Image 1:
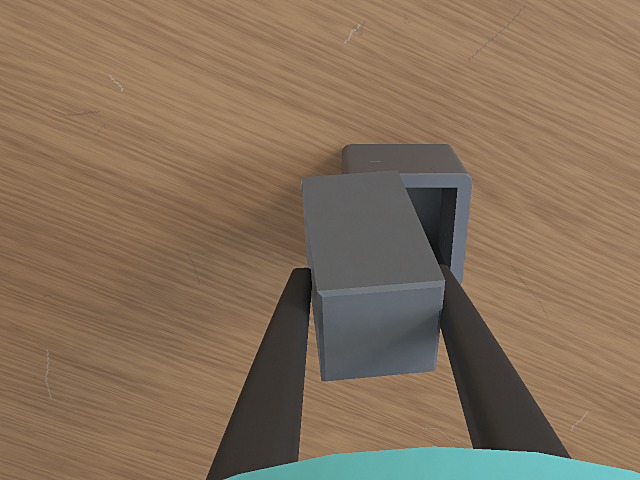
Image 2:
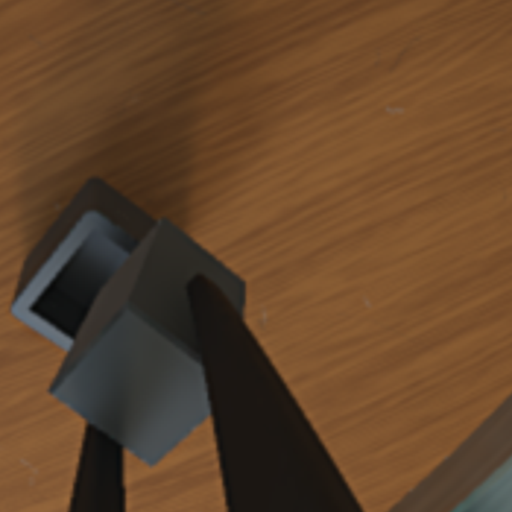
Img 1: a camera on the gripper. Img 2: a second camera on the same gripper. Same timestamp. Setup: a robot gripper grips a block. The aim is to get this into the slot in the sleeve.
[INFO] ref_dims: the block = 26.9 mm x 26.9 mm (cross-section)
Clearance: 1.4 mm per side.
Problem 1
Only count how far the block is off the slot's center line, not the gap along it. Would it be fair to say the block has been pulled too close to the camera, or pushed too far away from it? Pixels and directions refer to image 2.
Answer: pulled

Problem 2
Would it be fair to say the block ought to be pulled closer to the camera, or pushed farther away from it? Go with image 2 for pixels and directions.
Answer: pushed
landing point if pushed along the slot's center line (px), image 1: [349, 205]
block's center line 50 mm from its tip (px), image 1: [379, 330]

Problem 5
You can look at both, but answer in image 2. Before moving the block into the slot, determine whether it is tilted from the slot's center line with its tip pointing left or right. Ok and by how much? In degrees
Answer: right, 12°

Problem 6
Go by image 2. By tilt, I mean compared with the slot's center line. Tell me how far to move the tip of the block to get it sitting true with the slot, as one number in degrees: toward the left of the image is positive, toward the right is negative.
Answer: 12°
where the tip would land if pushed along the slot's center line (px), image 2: [170, 274]

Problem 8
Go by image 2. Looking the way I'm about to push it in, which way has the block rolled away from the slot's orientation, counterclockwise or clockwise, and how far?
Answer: Counterclockwise, 2°.

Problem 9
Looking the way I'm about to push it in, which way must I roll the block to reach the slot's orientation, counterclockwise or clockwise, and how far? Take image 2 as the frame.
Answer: Clockwise, 2°.

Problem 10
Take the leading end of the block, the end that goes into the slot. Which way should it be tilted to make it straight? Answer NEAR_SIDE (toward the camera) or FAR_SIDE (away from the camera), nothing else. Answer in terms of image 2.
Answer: NEAR_SIDE

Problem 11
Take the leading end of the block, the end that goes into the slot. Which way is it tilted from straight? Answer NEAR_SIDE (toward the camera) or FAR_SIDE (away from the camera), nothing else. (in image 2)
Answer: FAR_SIDE
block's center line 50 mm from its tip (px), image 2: [141, 387]
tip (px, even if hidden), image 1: [349, 213]
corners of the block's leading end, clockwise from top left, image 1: [304, 178], [393, 171], [390, 245], [308, 251]
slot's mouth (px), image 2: [103, 301]
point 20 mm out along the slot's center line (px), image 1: [412, 262]
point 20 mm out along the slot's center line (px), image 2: [103, 336]
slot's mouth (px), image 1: [404, 233]
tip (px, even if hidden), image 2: [172, 284]
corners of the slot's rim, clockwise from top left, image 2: [93, 228], [181, 292], [113, 367], [27, 309]
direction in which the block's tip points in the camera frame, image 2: [0.22, -0.42, 0.88]
